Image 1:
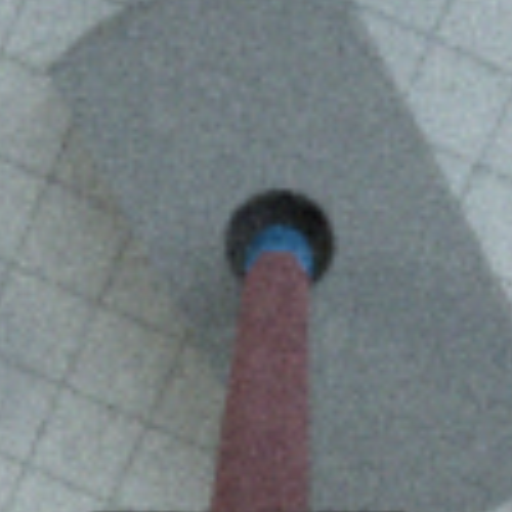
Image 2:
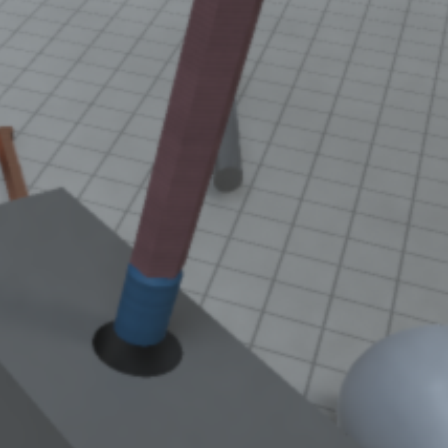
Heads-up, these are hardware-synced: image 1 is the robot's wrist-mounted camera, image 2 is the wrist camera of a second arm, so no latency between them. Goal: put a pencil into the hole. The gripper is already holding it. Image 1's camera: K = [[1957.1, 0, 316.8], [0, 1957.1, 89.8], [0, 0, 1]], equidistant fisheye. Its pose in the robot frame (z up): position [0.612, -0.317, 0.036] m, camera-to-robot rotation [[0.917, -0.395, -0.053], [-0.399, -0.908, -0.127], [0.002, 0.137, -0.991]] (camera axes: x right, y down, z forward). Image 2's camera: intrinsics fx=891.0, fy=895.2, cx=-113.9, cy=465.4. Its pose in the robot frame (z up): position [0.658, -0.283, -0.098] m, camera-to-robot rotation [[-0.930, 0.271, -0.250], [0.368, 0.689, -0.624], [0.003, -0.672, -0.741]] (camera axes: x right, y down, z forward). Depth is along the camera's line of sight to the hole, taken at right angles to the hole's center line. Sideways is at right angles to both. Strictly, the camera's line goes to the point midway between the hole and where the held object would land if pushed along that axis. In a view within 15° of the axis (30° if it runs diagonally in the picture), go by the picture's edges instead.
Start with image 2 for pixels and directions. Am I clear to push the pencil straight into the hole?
Yes. It's lined up and straight, so push it straight in.
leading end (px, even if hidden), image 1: [279, 255]
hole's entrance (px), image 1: [279, 243]
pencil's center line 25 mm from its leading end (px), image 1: [275, 310]
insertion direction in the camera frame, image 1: [0.00, -0.14, 0.99]
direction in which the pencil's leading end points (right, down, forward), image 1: [0.00, -0.14, 0.99]
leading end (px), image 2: [138, 334]
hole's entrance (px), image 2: [137, 346]
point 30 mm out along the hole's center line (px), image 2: [192, 144]
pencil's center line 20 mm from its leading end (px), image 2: [172, 206]
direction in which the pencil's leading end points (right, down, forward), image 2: [0.00, 0.67, 0.74]
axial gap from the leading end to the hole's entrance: 1 mm
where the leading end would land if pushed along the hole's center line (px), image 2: [136, 342]
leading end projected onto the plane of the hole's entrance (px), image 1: [279, 252]
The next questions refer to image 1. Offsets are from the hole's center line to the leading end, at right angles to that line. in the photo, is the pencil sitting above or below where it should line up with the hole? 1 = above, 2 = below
2
